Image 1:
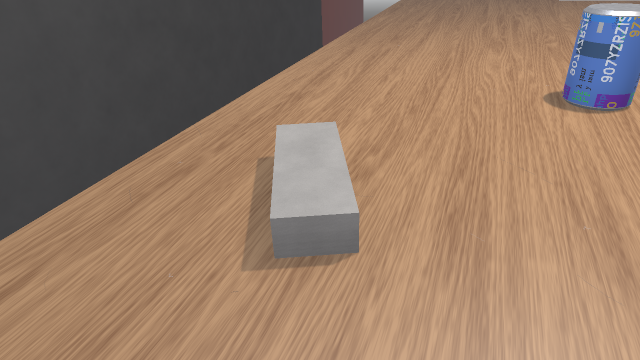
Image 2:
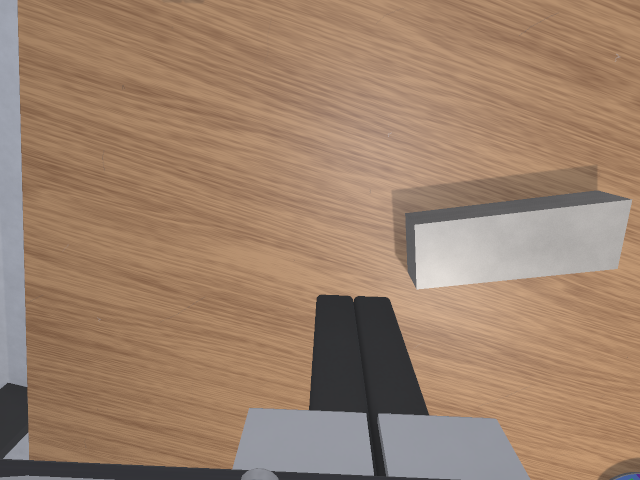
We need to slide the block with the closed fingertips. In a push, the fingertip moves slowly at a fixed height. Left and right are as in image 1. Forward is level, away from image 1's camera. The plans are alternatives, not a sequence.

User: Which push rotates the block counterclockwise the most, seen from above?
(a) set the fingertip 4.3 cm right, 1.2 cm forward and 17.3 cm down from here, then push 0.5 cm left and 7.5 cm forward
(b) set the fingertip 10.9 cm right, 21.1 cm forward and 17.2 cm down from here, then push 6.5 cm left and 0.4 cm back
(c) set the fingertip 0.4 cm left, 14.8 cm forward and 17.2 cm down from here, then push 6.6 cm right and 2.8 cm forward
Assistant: (b)
